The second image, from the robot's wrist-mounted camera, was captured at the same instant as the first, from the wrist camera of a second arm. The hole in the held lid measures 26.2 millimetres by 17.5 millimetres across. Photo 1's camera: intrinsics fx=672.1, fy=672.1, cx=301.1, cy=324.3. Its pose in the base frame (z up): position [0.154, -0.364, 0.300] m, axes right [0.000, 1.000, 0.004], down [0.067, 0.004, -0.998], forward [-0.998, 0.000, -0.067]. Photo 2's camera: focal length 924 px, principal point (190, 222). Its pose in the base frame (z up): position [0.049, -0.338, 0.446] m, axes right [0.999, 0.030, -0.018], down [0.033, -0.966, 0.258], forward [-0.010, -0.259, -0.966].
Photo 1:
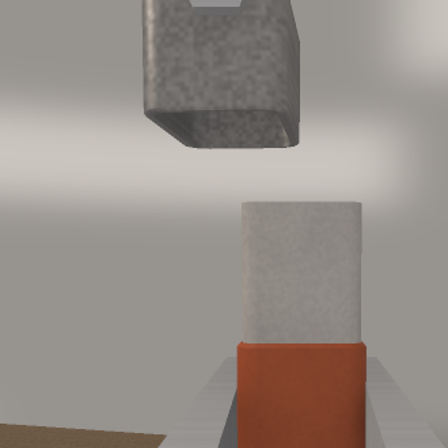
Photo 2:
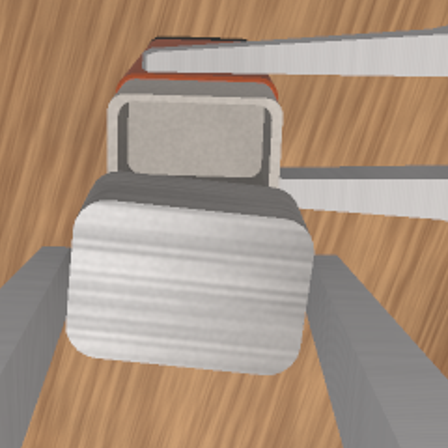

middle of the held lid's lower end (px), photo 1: (229, 131)
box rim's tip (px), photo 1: (301, 210)
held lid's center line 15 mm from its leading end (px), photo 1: (228, 32)
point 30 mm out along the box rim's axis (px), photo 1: (301, 14)
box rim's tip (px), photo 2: (193, 153)
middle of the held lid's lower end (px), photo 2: (189, 249)
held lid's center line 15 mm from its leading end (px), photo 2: (188, 284)
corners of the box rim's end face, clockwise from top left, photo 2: (107, 93), (283, 98), (277, 211), (106, 206)
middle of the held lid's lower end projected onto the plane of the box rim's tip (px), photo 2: (191, 226)
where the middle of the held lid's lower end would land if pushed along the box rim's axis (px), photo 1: (229, 210)

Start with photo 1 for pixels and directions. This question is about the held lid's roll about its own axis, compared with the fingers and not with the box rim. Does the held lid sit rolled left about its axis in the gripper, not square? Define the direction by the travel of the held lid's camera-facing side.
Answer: yes

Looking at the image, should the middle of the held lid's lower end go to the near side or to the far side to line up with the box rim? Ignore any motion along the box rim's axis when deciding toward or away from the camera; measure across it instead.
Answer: near side

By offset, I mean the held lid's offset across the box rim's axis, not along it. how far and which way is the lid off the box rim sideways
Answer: 11.2 mm left

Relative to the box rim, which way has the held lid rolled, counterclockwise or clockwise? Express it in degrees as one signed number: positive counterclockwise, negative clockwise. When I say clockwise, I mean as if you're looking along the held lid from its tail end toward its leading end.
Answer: -4

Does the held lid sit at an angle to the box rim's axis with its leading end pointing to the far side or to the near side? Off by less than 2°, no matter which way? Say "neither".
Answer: neither
